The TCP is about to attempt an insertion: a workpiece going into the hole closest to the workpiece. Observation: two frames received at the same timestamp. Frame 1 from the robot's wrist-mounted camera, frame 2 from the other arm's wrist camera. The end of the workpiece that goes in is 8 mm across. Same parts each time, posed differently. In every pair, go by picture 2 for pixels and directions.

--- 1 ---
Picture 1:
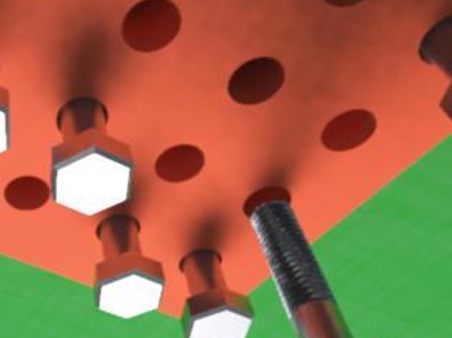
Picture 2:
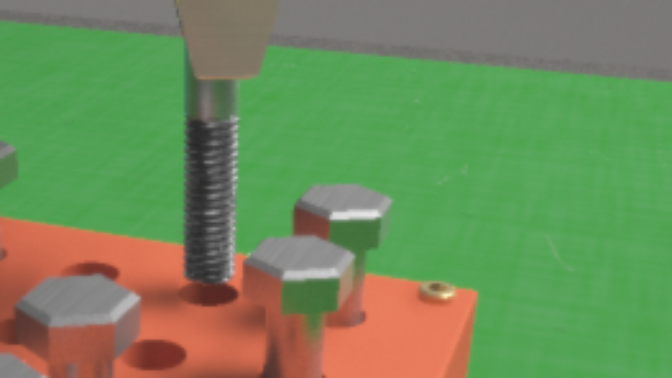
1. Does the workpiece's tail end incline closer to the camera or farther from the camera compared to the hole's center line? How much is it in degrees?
0°
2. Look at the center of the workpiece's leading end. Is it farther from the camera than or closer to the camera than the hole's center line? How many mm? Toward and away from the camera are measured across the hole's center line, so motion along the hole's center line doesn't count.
0 mm
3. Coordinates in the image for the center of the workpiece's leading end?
(208, 275)
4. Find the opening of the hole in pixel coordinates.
(208, 293)
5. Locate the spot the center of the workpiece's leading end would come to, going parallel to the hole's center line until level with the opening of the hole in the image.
(208, 293)

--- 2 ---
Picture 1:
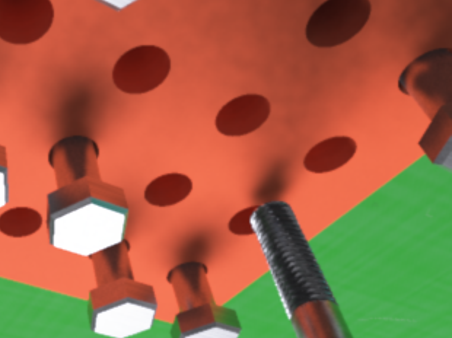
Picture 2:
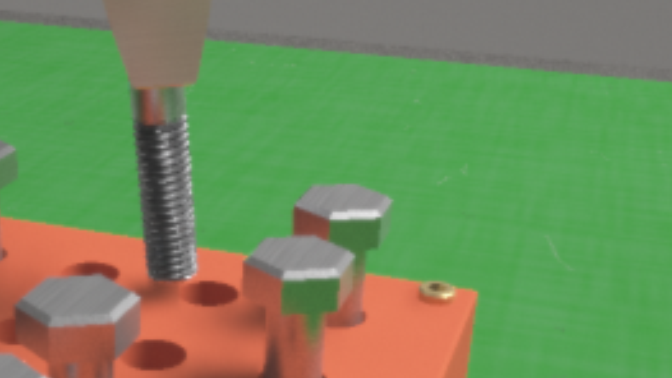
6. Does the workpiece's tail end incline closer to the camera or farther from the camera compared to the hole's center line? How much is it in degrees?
4° closer
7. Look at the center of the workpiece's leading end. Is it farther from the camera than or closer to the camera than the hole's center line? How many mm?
1 mm farther
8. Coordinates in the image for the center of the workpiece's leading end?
(172, 272)
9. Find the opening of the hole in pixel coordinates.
(208, 293)
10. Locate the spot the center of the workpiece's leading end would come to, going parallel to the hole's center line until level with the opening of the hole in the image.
(172, 291)
